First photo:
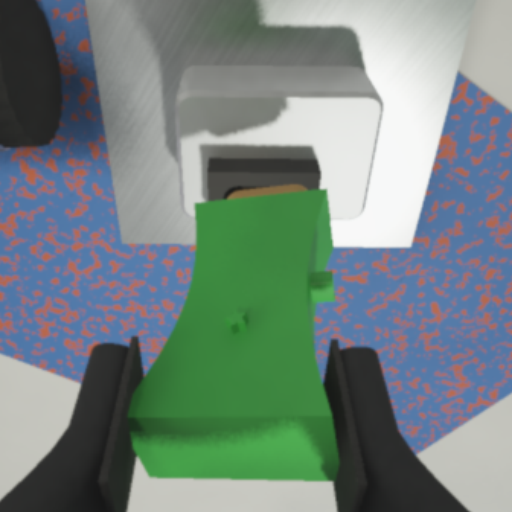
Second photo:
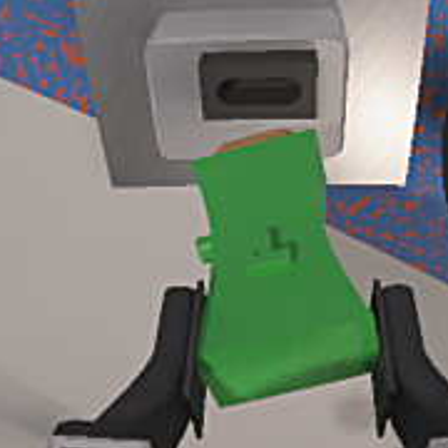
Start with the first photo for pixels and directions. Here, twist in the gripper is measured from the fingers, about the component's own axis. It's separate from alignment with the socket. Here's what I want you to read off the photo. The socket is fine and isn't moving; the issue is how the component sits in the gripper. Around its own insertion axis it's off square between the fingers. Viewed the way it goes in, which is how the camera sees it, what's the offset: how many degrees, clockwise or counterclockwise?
12 degrees counterclockwise
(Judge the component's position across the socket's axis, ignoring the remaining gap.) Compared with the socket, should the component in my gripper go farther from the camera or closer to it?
It should go farther from the camera.
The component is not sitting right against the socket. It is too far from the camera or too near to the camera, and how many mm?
Too near to the camera, by 9.9 mm.
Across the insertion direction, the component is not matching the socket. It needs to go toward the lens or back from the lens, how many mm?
Back from the lens, 9.9 mm.
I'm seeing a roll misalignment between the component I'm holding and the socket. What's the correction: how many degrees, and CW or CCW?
12° CW
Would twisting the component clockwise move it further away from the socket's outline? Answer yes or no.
No
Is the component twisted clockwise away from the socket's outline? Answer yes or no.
No
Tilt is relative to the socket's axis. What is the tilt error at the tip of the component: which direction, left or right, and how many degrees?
Right, 7°
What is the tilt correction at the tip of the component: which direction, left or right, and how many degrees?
Left, 7°
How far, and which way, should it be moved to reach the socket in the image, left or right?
1.7 mm left
